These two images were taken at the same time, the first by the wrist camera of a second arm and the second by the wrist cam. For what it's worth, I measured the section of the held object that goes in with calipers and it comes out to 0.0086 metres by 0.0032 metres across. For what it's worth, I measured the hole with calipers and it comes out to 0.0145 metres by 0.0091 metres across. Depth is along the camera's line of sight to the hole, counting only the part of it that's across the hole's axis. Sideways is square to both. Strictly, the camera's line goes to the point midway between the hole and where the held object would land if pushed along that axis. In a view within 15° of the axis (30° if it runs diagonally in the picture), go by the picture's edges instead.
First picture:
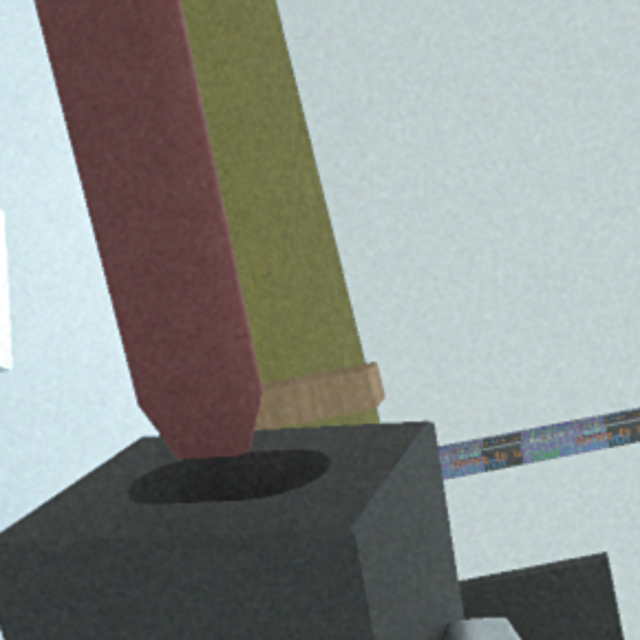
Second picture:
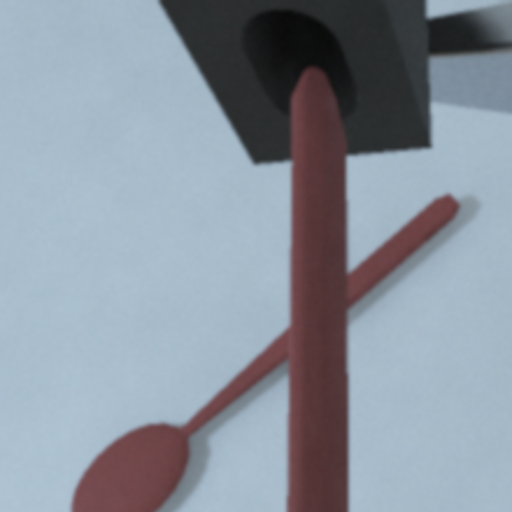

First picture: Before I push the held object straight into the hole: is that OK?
Yes. It's lined up and straight, so push it straight in.

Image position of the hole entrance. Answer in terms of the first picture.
(230, 475)

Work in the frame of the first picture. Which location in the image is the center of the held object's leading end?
(213, 452)

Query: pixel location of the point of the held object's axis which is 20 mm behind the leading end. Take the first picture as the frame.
(144, 157)

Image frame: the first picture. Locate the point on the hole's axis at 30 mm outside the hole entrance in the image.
(128, 31)

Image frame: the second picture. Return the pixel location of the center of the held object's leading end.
(320, 88)

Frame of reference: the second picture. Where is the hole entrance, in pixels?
(302, 70)

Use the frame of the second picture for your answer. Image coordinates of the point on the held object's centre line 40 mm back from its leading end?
(319, 466)

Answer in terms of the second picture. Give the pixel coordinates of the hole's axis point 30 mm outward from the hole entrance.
(300, 339)

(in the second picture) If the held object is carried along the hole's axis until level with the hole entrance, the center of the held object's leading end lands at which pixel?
(320, 67)

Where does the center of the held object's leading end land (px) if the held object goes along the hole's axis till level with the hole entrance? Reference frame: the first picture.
(221, 485)
